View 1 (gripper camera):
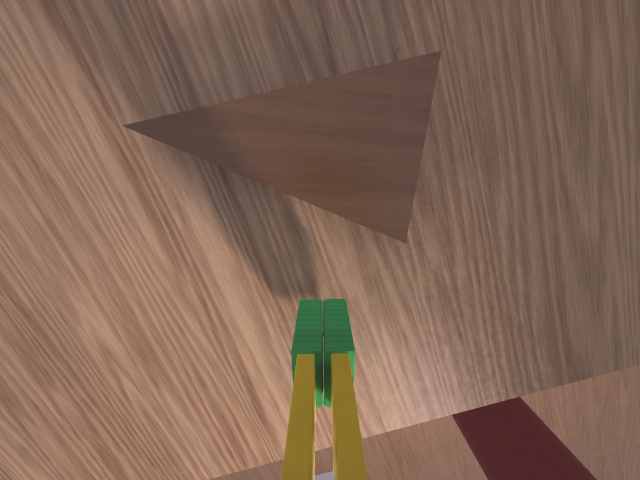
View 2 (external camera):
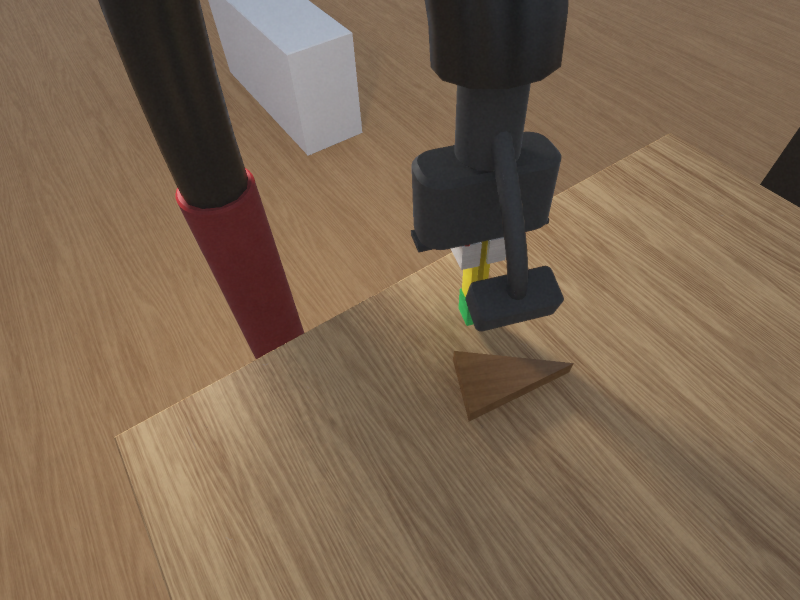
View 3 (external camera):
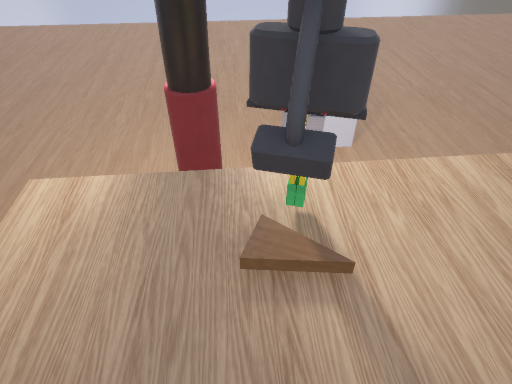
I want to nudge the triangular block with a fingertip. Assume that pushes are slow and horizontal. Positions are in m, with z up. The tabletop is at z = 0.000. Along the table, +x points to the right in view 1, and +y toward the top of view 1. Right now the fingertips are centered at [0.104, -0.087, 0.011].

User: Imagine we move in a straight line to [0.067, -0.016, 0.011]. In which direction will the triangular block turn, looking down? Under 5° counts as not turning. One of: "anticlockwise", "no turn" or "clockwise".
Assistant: clockwise
